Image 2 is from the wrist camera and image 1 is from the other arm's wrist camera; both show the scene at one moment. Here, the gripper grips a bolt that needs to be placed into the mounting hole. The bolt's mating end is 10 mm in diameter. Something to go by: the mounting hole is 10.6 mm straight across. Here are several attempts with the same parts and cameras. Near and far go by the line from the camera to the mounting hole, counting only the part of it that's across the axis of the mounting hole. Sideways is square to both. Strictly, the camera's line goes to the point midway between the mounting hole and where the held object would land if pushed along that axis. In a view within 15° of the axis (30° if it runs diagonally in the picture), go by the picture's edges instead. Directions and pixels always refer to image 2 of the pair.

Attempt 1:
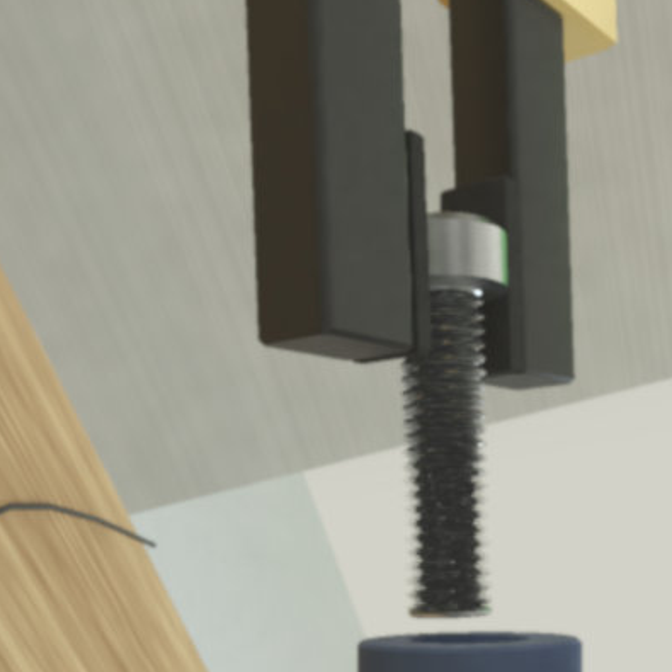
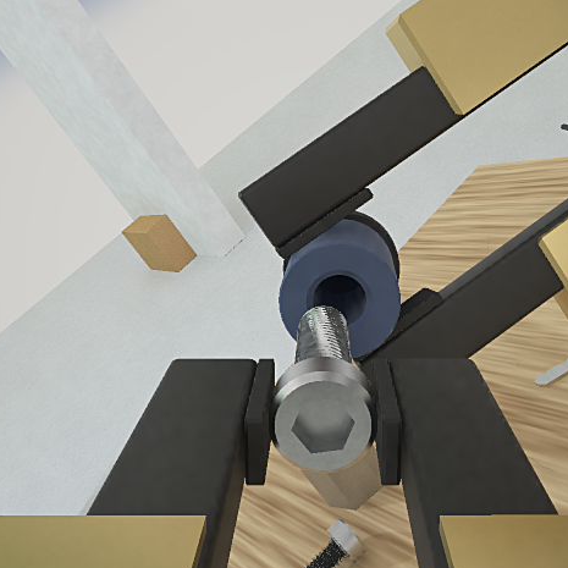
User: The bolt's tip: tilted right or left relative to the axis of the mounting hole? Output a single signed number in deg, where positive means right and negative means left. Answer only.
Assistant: -2
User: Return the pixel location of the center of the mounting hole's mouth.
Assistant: (339, 302)

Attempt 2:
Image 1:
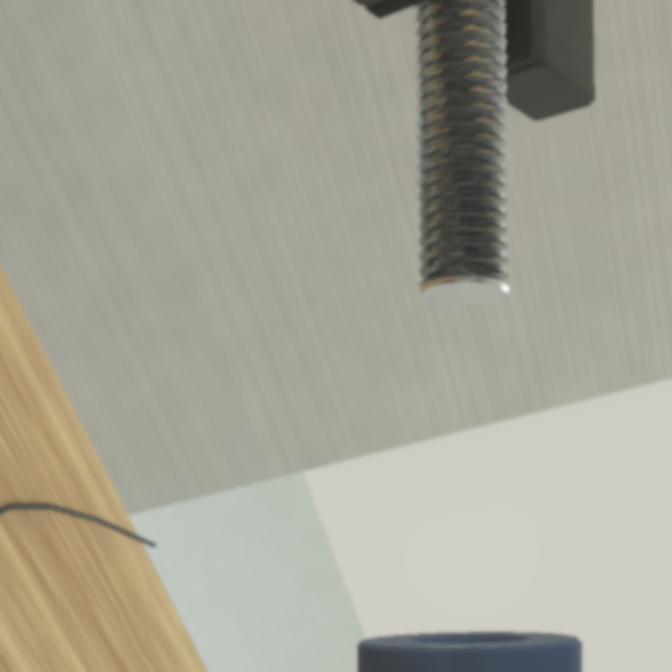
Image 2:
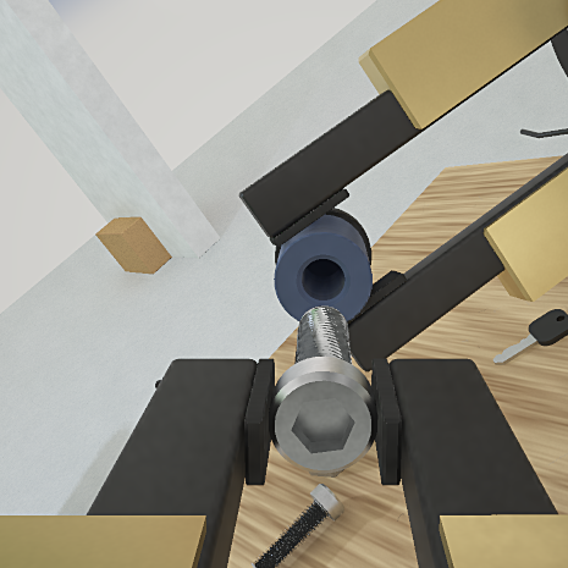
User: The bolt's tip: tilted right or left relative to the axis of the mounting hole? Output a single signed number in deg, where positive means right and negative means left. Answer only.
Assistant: 0
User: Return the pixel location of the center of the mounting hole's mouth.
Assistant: (323, 281)

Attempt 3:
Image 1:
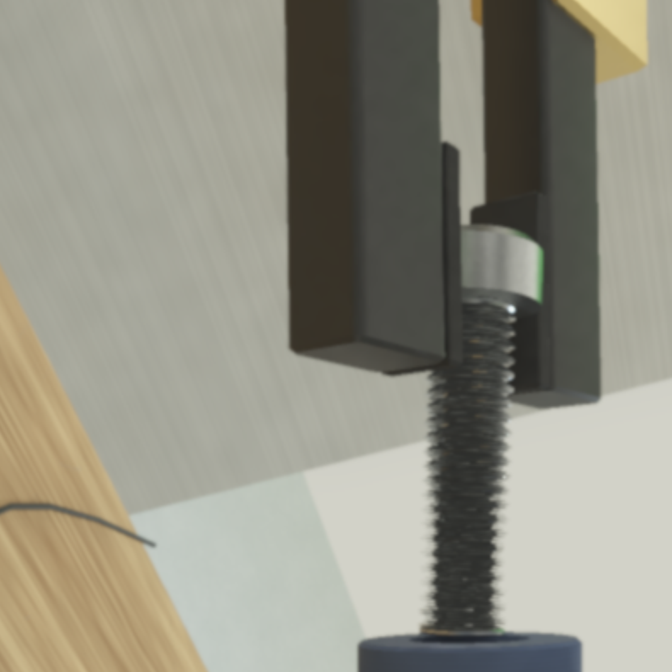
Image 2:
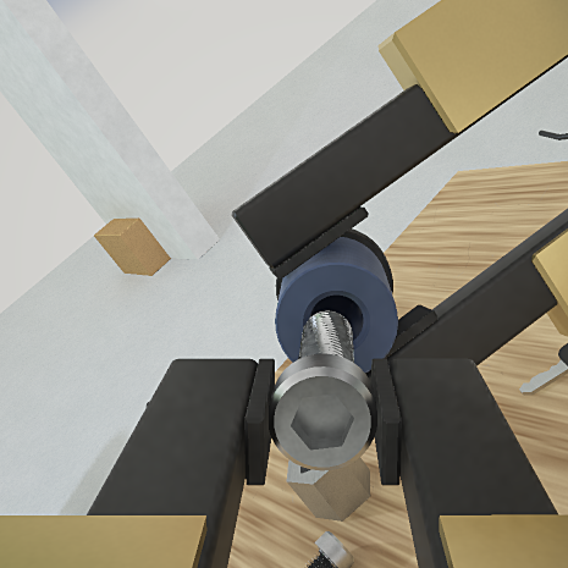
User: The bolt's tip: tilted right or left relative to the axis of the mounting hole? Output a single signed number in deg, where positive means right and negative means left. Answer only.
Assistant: 1
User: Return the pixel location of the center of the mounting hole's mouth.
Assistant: (336, 322)

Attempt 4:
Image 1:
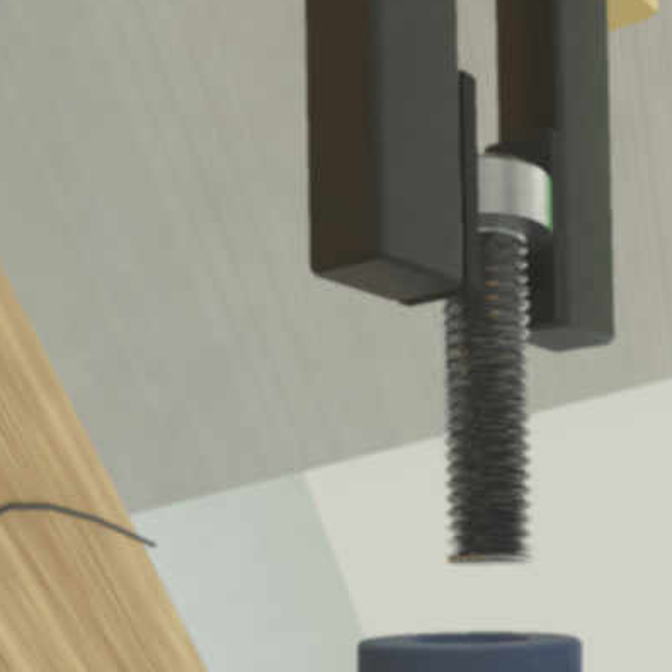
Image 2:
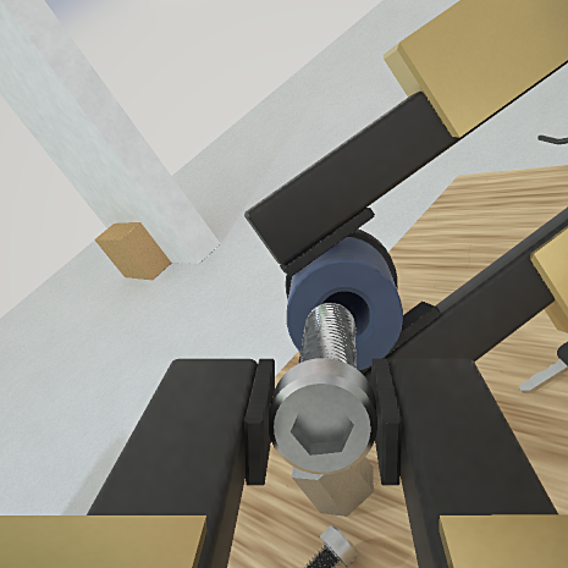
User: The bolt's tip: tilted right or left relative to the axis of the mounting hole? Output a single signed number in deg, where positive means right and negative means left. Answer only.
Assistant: 2
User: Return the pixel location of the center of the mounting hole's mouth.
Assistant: (344, 317)

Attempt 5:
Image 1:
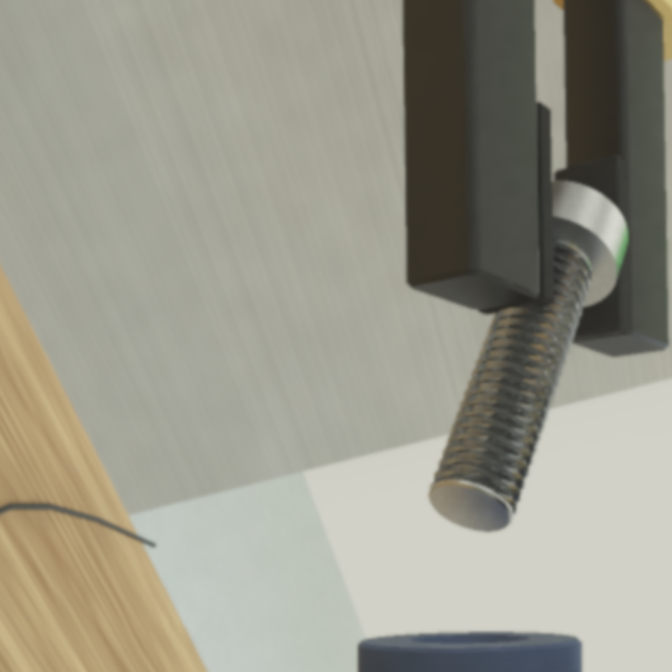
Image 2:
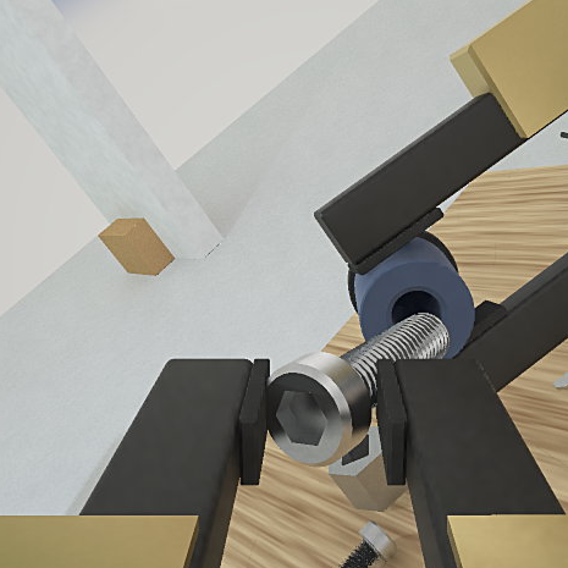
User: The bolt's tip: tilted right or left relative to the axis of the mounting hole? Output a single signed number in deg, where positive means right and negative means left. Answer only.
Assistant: 29
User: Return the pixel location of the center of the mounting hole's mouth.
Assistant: (417, 316)
